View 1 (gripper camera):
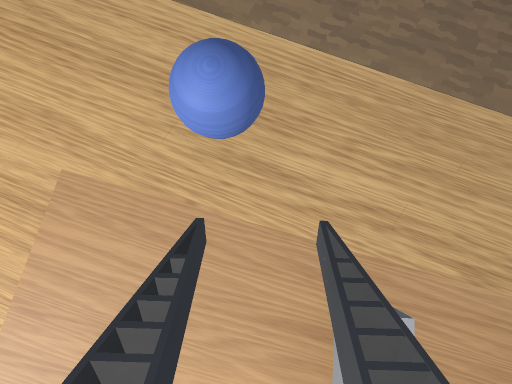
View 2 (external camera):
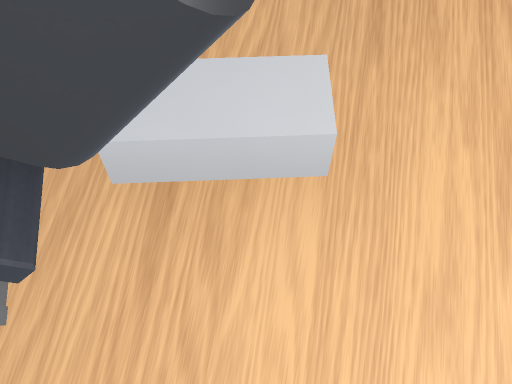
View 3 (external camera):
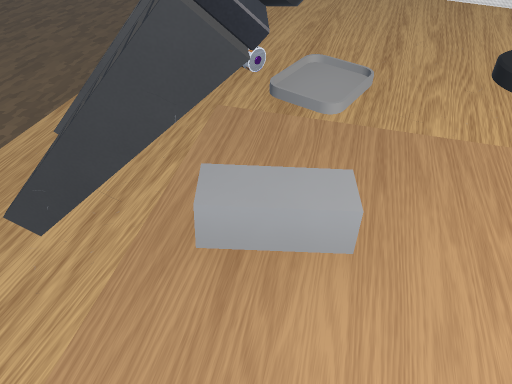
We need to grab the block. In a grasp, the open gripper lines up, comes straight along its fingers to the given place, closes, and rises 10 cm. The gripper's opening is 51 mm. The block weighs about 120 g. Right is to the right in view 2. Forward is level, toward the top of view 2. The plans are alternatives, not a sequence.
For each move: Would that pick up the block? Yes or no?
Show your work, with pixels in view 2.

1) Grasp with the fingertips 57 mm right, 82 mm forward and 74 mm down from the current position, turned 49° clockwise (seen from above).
Open fingertips: (90, 151) and (180, 81)
Their height above the table: 22 mm
Way in: a finger hits the block at (212, 85).
Answer: No

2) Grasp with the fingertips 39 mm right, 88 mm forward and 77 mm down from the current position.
Open fingertips: (102, 62) and (98, 156)
Their height above the table: 18 mm
Way in: a finger hits the block at (145, 136).
Answer: No
